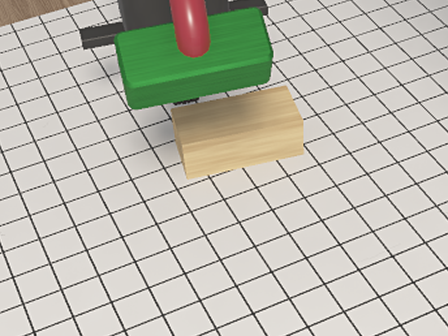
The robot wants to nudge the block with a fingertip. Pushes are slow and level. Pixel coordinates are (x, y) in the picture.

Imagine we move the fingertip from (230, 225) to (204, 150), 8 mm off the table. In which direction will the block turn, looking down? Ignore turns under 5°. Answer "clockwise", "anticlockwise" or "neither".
clockwise

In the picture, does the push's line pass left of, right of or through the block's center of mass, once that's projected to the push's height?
Left of it

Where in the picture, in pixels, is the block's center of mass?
(237, 131)

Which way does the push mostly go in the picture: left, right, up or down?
up
